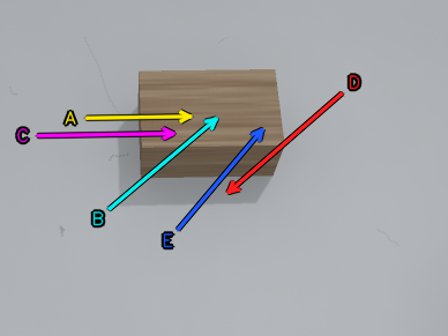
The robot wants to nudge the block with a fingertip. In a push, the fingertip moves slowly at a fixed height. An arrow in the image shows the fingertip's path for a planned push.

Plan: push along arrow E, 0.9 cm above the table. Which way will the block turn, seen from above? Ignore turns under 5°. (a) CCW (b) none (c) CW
a
